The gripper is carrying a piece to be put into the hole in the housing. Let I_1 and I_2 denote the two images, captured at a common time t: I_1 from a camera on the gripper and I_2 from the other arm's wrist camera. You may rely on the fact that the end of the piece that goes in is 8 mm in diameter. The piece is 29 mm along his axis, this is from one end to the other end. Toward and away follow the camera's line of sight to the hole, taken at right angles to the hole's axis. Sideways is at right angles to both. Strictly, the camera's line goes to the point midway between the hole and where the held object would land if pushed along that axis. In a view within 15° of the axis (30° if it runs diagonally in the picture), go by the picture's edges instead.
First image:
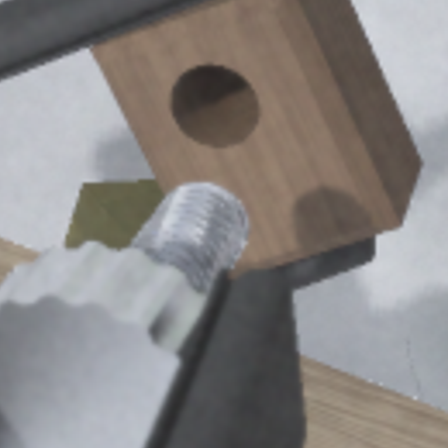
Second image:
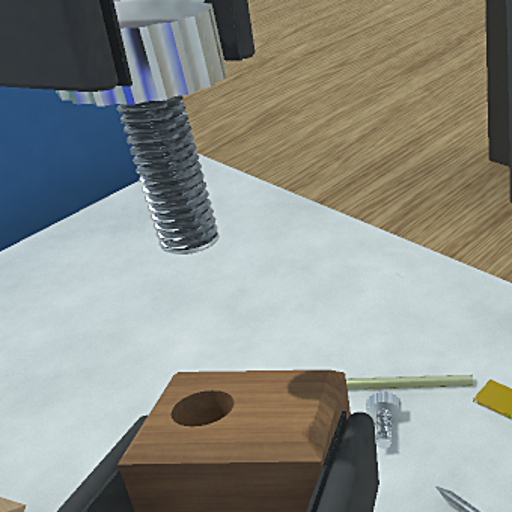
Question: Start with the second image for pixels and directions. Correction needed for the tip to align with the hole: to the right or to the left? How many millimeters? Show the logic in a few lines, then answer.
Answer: Tip at (190, 242), hole at (203, 407)
Gap along the axis ≈ 24.4 mm
Pushed straight in, it lands at (226, 387)
Its miss has a component of 27.6 px to the right
Scale that way ≈ 7.01 px/mm
Offset = 27.6 / 7.01 = 3.9 mm
Answer: Left, 3.9 mm
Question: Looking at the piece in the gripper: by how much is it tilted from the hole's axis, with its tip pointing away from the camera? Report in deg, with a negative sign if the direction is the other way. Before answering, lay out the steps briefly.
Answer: If it were straight, the piece would be seen about 68° from end-on
It's seen about 66° from end-on
Its tail end leans 68 - 66 = 2° nearer to the camera, so its tip points further from the camera
Answer: +2
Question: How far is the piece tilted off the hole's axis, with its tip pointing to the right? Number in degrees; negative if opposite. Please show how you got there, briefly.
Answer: Tip at (190, 242)
20 mm back along its center line: (147, 93)
If it were straight, that would be at (153, 91)
The difference has a component of 6.2 px to the left
At about 8.79 px/mm, that's 6.2 / 8.79 = 0.7 mm
Its tail end leans asin(0.7 / 20) = 2° that way, so its tip points to the right
Answer: +2
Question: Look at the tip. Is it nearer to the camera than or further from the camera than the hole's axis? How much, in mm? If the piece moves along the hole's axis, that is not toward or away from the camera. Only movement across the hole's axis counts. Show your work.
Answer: The second image: tip at (190, 242), hole at (203, 407)
The first image: tip at (206, 221), hole at (214, 106)
Let g be the gap along the axis, d the offset away from the second image's camera, and s the offset to the right in the second image
s ≈ 3.9 mm
In the second image it looks 22.4 mm out along the axis: 0.83 g + 0.55 d - 0.01 s = 22.4
In the first image it looks 8.6 mm out along the axis: 0.47 g - 0.87 d + 0.17 s = 8.6
Solving: g = 24.4 mm, d = 4.0 mm
Answer: Further, 4.0 mm
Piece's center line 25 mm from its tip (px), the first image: (95, 382)
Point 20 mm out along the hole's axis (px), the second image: (170, 288)
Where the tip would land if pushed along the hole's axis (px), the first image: (270, 108)
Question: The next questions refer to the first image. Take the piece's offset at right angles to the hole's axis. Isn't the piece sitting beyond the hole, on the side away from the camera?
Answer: No
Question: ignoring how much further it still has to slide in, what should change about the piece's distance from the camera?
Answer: make it farther
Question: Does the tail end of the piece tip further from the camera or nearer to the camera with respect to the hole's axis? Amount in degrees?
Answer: Further, 2°
